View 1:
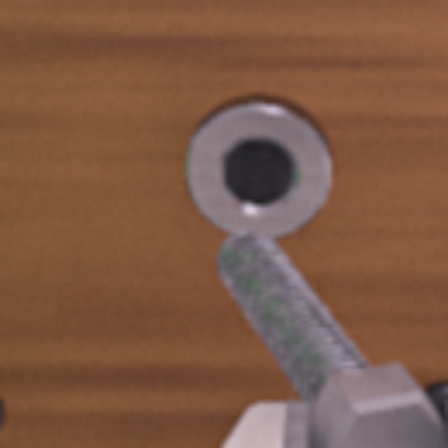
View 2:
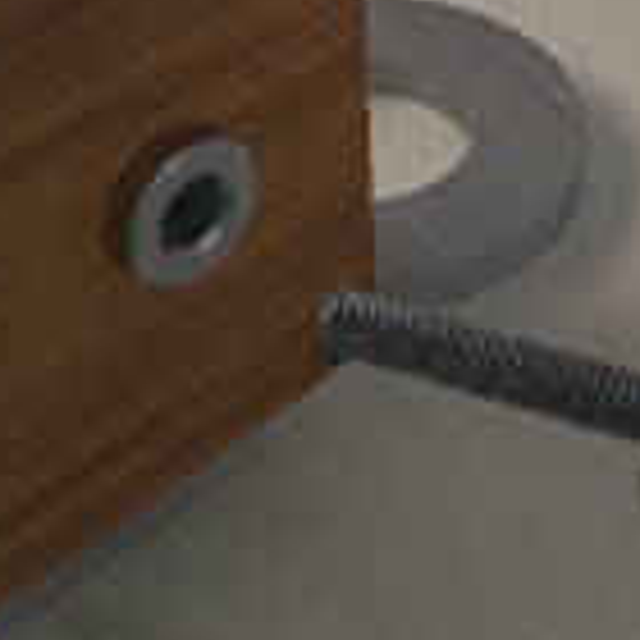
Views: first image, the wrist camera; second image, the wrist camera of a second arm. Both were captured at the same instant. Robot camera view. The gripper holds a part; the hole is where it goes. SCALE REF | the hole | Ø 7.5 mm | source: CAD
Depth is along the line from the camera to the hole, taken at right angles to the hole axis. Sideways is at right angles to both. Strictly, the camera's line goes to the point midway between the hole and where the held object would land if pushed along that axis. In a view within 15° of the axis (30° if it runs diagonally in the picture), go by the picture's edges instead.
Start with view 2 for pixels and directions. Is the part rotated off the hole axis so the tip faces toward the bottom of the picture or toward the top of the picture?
Down
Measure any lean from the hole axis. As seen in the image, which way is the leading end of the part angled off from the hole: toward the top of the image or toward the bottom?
bottom
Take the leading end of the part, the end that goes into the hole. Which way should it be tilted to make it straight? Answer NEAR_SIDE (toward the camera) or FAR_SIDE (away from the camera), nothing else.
FAR_SIDE
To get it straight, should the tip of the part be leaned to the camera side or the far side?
Lean it 10° to the far side.
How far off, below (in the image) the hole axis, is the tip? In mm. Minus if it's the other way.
0.5
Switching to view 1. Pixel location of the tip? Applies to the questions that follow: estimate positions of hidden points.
(246, 257)
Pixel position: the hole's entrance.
(258, 175)
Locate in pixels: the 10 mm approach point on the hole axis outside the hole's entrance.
(251, 215)
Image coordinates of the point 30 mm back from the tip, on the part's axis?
(349, 402)
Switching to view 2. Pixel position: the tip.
(333, 317)
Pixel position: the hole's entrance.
(196, 216)
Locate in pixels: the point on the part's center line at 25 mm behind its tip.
(606, 397)
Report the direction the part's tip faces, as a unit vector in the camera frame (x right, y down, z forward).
[-0.90, -0.21, 0.39]
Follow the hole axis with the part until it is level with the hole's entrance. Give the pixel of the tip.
(197, 223)
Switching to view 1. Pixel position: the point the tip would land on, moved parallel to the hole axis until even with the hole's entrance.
(258, 183)
